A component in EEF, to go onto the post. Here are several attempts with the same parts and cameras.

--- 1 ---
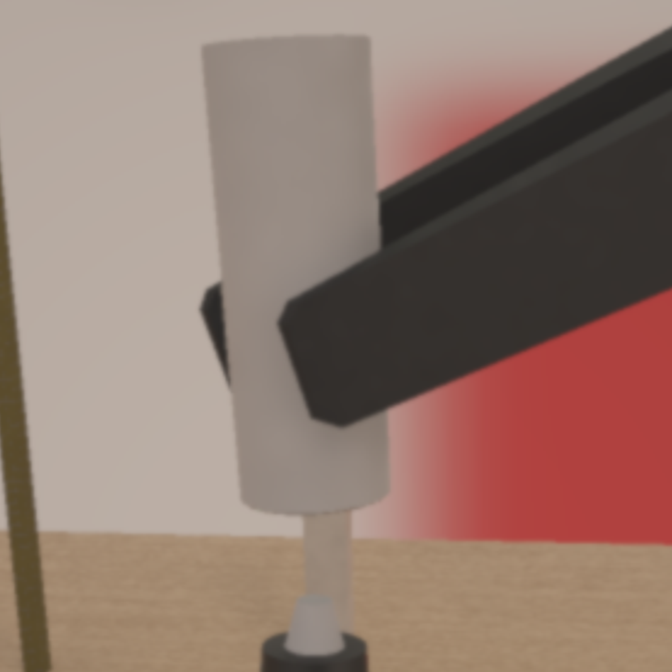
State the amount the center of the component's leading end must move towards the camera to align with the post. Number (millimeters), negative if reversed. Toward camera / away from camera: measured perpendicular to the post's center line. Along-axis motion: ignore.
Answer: 0.1
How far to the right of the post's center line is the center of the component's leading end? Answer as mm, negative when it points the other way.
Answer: 0.1
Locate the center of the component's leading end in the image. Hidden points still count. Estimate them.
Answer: (315, 494)
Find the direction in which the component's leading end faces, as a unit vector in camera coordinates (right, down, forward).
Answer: [0.05, 0.94, 0.35]

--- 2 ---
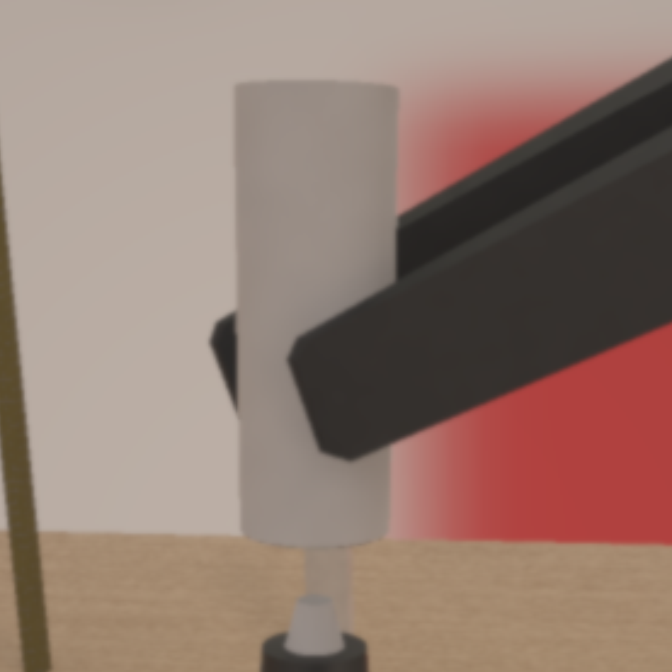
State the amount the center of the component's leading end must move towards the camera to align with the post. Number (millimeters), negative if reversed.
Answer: 0.0
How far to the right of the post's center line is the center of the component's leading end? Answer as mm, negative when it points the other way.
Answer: 0.0
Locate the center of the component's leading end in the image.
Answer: (314, 530)
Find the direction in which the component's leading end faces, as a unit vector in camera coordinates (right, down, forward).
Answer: [-0.01, 0.95, 0.30]

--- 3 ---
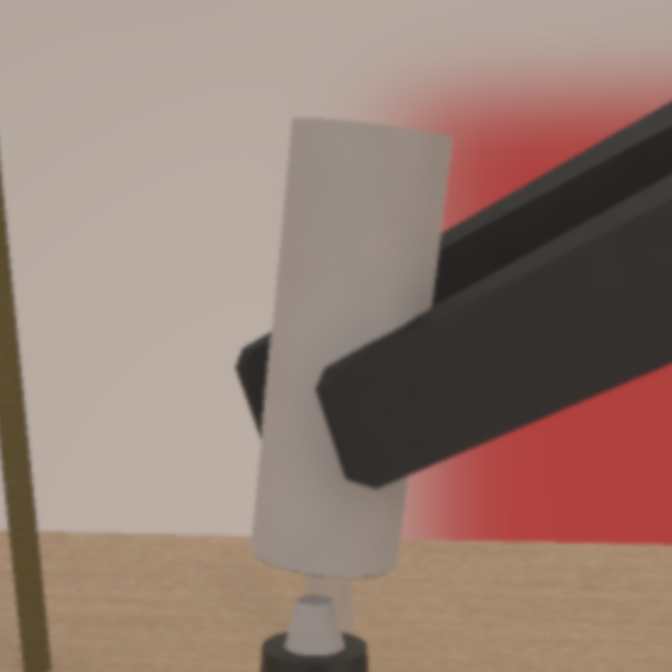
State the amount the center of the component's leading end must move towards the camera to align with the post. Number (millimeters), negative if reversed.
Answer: 1.4
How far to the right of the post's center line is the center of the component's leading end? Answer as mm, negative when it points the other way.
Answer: 1.0
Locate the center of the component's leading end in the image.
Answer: (323, 557)
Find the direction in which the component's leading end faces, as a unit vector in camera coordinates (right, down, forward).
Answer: [-0.12, 0.95, 0.29]

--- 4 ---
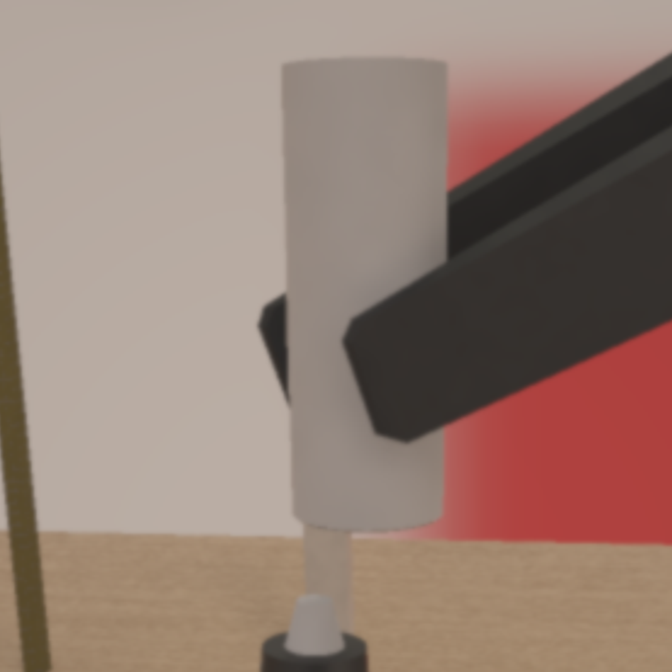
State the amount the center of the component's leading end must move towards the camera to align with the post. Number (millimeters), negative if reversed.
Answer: -0.7
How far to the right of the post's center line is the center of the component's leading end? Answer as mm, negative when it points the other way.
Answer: 6.0
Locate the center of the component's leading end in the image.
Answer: (367, 514)
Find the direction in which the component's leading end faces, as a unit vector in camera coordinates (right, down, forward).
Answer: [0.01, 0.95, 0.31]

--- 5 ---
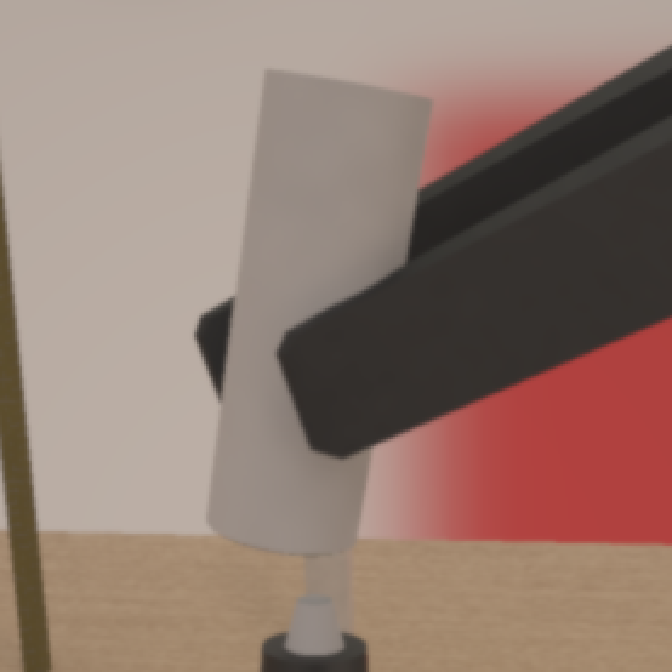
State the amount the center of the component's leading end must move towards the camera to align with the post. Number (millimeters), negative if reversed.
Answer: -2.3
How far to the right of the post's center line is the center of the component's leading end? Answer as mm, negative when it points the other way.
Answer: -3.8
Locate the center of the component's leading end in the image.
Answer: (281, 531)
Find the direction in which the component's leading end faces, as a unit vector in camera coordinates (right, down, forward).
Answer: [-0.17, 0.93, 0.34]

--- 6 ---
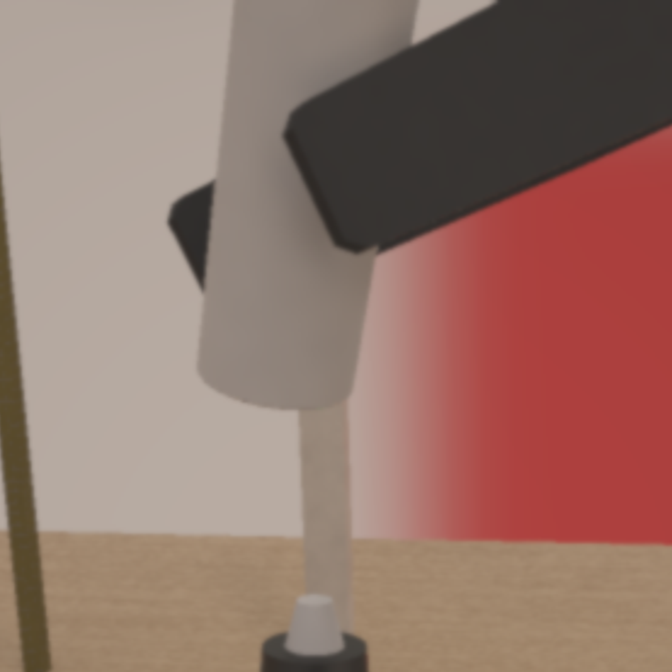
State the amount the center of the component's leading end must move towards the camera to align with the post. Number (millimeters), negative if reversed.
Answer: -2.2
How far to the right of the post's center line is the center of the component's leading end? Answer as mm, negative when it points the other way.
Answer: -4.4
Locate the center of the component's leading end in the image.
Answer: (275, 378)
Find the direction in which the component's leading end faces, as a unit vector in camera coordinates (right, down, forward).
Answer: [-0.16, 0.84, 0.51]

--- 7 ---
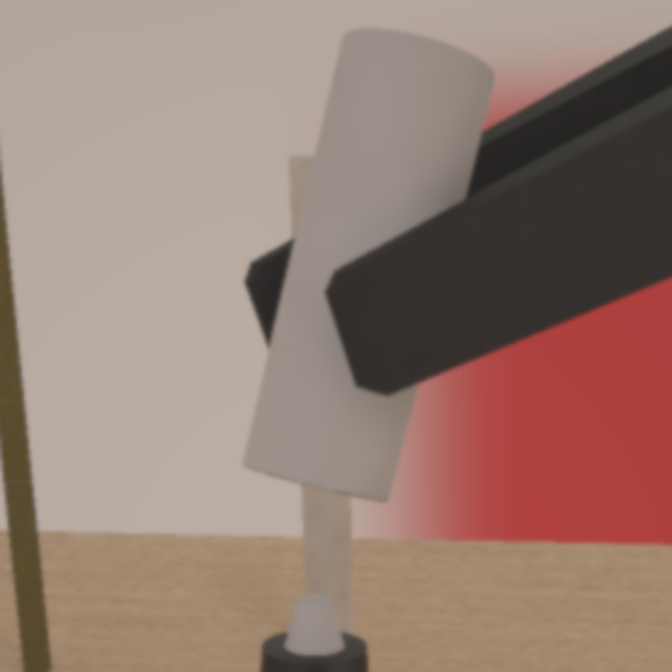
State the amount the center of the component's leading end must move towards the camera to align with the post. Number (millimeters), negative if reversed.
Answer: 0.0
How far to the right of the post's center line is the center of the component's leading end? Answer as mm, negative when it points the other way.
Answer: 0.1
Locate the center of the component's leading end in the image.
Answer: (315, 484)
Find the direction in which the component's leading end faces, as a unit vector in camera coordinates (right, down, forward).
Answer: [-0.24, 0.96, 0.14]
